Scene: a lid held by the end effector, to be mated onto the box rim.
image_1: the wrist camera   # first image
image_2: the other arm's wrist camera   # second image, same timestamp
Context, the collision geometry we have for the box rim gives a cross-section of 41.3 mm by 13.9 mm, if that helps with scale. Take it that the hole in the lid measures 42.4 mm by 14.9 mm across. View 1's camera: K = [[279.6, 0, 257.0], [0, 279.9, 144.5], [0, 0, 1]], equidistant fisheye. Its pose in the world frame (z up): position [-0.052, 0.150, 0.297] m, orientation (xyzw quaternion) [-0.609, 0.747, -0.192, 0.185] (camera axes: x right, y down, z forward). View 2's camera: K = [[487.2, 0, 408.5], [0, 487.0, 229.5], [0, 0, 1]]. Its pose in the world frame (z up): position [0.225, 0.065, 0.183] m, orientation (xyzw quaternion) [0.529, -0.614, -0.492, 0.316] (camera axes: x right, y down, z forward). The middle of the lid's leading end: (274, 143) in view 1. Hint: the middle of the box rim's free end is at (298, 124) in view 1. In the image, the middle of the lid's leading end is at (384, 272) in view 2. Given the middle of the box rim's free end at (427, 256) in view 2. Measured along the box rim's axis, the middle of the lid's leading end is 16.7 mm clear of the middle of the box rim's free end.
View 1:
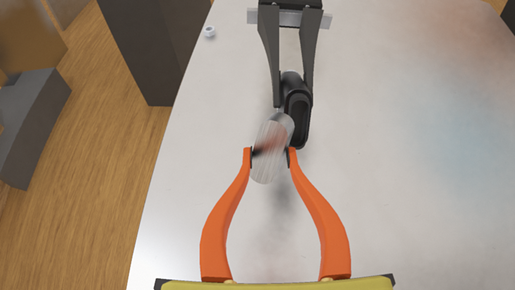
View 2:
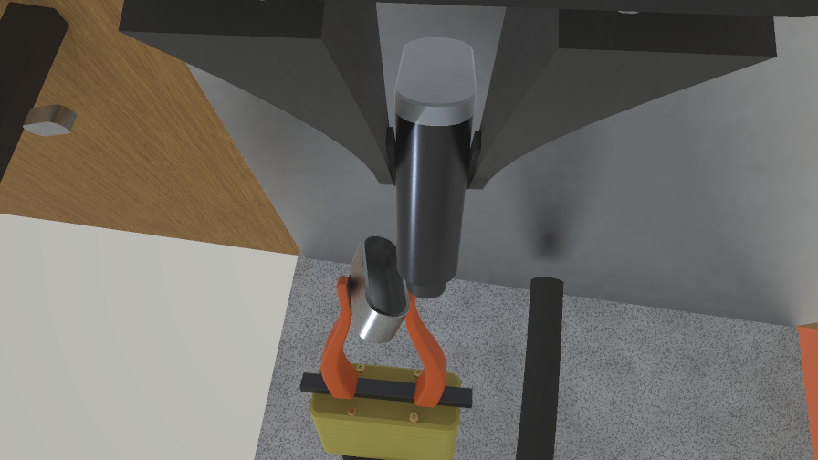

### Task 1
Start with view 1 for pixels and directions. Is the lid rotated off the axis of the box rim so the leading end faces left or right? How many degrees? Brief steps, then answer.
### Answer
Leading end at (274, 143)
10 mm back along its center line: (270, 149)
If it were straight, that would be at (275, 151)
The difference has a component of 5.2 px left
At about 1.57 px/mm, that's 5.2 / 1.57 = 3.3 mm
Its back end leans asin(3.3 / 10) = 19° that way, so its leading end points right
Answer: Right, 19 degrees
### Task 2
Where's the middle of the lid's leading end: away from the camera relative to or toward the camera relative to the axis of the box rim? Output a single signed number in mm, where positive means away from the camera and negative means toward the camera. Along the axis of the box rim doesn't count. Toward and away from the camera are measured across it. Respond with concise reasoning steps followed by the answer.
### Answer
View 1: leading end at (274, 143), box rim at (298, 124)
View 2: leading end at (384, 272), box rim at (427, 256)
Let g be the gap along the axis, d the offset away from view 1's camera, and s the offset to the right in view 1
s ≈ -18.6 mm
In view 1 it looks 7.6 mm out along the axis: 0.42 g + 0.9 d + 0.1 s = 7.6
In view 2 it looks 7.0 mm out along the axis: 0.73 g - 0.66 d + 0.18 s = 7.0
Solving: g = 16.7 mm, d = 2.7 mm
Answer: 2.7
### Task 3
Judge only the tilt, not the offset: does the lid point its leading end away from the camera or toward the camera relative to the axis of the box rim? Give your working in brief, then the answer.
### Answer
Leading end at (274, 143)
10 mm back along its center line: (270, 149)
If it were straight, that would be at (275, 151)
The difference has a component of 1.7 px toward the camera
At about 1.38 px/mm, that's 1.7 / 1.38 = 1.2 mm
Its back end leans asin(1.2 / 10) = 7° that way, so its leading end points away from the camera
Answer: Away
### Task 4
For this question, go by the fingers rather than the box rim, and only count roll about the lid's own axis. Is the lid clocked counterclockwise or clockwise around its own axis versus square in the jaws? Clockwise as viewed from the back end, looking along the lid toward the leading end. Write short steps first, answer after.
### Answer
Across its leading end, its midline runs from (262, 138) to (287, 149)
Square in the fingers, that would run from (261, 141) to (288, 145)
So it's rolled about 15° clockwise
Answer: Clockwise
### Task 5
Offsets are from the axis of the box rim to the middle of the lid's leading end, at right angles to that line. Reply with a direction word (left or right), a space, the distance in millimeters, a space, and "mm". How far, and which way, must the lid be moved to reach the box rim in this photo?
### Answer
right 18.6 mm
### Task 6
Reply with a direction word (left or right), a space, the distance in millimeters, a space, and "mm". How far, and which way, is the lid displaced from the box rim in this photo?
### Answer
left 18.6 mm
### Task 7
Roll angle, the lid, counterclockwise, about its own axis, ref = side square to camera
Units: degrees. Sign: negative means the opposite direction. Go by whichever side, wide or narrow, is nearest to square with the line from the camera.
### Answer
18
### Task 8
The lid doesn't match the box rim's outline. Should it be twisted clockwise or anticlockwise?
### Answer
anticlockwise
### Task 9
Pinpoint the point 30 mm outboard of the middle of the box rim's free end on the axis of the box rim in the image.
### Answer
(304, 143)
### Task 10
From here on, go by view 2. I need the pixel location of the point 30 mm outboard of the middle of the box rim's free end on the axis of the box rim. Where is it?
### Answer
(425, 310)
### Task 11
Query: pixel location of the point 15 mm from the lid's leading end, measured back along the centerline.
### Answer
(372, 295)
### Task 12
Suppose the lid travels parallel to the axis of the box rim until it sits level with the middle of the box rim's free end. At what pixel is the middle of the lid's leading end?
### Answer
(383, 241)
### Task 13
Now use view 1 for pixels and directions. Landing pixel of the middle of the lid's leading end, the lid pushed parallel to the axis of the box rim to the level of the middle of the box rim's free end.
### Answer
(273, 133)
